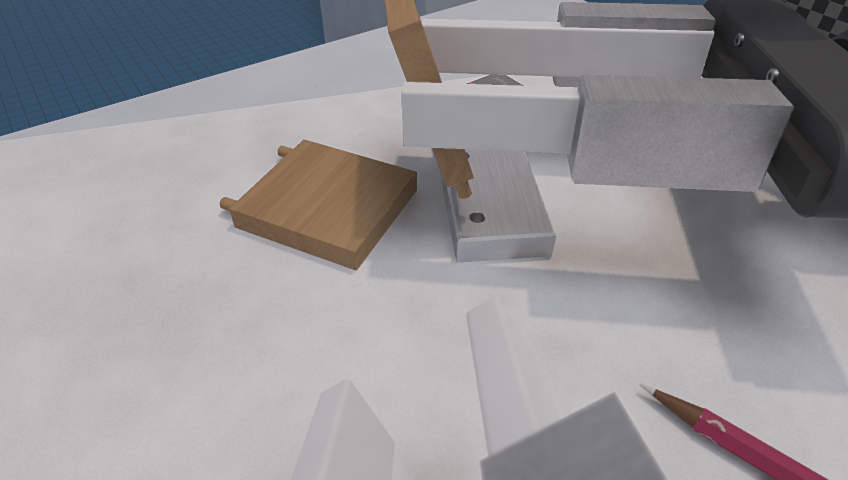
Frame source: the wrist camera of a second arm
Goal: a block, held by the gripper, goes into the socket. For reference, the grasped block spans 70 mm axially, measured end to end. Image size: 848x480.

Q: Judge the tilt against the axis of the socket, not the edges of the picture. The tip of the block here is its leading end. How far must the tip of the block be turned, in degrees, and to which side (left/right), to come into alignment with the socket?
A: 20.3 degrees, left
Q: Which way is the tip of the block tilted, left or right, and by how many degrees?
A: Right, 20.3 degrees
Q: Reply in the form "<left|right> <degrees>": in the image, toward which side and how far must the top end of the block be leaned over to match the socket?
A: right 20.3
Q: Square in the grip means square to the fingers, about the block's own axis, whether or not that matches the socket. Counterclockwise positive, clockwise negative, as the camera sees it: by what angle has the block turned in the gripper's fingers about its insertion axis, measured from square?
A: 11.2°
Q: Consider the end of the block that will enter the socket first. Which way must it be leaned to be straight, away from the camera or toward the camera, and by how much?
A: Away from the camera, 7.3°
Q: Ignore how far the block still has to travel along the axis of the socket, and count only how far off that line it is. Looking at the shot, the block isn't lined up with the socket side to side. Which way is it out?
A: Left
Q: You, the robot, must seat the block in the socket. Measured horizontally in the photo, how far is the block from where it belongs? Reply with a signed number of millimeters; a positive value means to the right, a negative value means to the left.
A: -4.8 mm
